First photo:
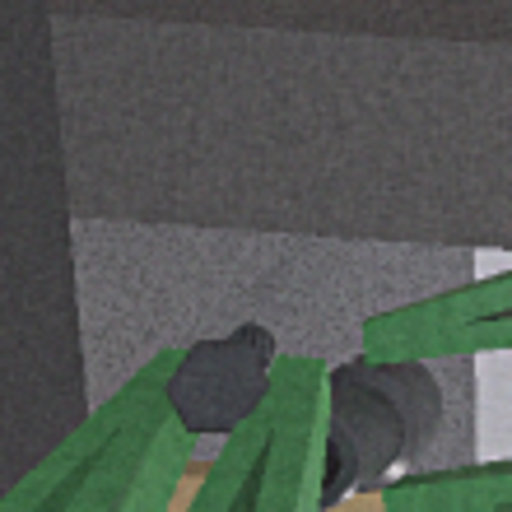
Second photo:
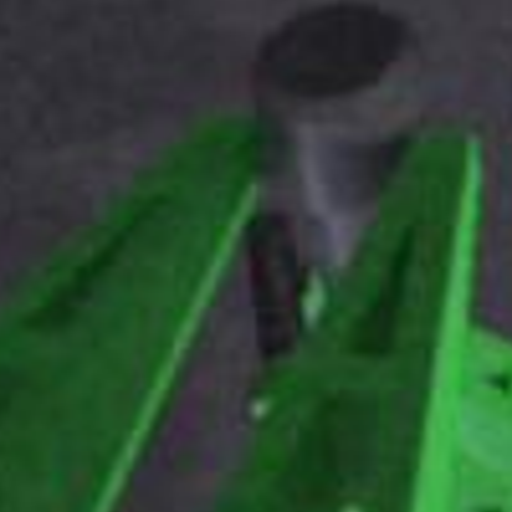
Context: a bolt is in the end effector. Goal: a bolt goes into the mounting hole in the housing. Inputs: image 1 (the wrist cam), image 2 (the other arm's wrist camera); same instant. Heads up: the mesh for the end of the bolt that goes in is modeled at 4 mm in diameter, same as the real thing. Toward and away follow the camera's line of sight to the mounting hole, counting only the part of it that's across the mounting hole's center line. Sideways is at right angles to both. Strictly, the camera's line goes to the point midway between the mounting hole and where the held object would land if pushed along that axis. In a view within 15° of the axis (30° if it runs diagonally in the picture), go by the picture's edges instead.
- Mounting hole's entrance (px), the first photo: (312, 462)
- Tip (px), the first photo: (251, 347)
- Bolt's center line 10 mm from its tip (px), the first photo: (233, 368)
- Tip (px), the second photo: (265, 225)
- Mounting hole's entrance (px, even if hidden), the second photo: (377, 273)
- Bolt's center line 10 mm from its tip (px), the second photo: (281, 324)
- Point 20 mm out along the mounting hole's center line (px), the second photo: (407, 427)
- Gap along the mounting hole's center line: 1 mm
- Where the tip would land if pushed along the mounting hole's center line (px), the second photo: (264, 221)
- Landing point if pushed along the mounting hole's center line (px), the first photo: (253, 346)
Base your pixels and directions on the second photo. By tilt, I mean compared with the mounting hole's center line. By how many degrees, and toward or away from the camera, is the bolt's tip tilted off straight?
11 degrees, away from the camera.
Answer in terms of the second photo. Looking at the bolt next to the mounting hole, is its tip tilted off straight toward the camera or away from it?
Its tip is tilted off away from the camera.
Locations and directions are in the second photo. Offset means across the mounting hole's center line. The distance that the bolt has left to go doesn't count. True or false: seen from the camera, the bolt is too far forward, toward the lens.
False
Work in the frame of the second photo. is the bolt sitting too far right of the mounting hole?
no
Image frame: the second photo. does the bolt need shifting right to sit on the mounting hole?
yes
